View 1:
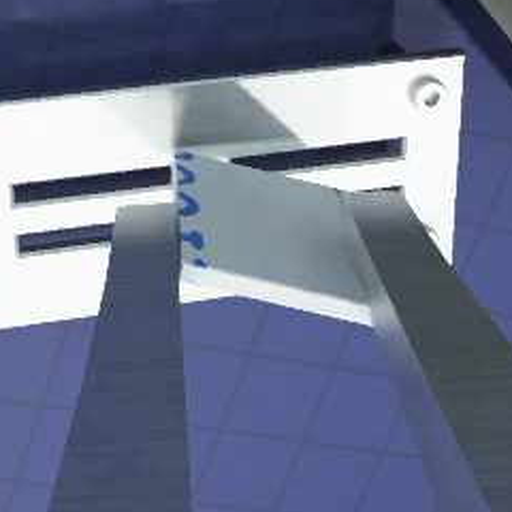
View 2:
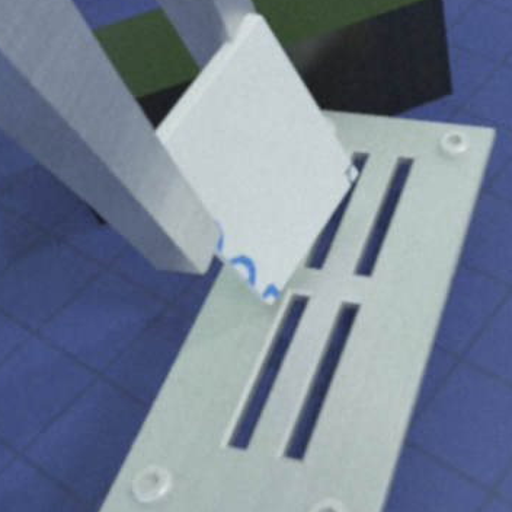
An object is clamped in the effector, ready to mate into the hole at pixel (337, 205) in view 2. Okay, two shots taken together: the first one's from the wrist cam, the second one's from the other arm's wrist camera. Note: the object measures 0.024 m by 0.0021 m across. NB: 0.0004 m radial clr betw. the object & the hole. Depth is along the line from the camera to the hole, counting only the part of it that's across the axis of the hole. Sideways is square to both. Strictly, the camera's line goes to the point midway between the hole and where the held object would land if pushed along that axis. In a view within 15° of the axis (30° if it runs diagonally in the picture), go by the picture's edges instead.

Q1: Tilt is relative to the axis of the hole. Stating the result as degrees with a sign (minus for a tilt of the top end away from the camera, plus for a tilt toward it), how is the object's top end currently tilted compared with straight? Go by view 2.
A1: +2°
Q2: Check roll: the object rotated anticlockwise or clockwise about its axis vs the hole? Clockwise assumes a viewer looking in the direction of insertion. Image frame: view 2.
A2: Clockwise
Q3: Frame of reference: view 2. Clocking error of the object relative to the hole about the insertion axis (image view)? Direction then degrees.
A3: CW 17 deg
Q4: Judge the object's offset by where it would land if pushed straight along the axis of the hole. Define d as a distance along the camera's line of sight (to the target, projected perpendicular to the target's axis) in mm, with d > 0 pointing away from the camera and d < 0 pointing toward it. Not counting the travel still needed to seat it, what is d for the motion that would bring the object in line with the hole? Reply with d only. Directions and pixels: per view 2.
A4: 7.8
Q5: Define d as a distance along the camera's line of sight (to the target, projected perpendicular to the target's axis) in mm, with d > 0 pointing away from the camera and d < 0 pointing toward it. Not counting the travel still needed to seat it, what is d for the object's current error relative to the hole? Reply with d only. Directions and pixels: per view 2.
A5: -7.8
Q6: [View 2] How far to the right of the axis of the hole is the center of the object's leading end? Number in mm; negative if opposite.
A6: -5.1
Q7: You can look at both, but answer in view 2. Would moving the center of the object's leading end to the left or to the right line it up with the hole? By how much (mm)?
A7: Right, 5.1 mm
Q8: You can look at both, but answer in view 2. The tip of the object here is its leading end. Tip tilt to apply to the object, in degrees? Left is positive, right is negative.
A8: +13°
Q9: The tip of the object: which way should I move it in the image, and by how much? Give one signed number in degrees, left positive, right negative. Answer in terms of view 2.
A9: 13°
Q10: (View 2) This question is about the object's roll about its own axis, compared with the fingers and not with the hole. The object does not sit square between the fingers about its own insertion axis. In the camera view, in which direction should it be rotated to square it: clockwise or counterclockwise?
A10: Counterclockwise
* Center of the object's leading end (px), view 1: (260, 177)
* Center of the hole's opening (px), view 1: (318, 158)
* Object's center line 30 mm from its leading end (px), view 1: (296, 289)
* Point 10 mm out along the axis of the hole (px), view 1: (345, 197)
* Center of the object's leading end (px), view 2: (311, 236)
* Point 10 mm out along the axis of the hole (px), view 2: (324, 159)
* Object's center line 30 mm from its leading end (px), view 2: (206, 98)
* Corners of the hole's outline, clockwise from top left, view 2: (352, 148), (369, 150), (320, 268), (302, 265)
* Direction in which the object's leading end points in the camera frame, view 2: [0.27, 0.50, 0.82]
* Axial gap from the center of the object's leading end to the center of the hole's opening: 3.4 mm
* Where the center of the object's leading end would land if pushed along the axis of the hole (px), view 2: (315, 250)
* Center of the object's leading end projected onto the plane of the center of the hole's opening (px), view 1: (253, 164)
